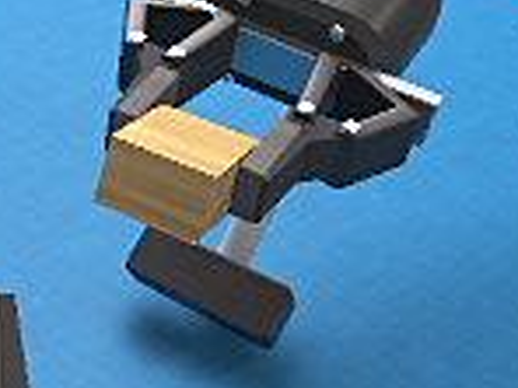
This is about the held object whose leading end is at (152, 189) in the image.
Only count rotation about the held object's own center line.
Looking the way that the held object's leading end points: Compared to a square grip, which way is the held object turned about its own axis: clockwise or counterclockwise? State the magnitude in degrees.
Clockwise, 2 degrees
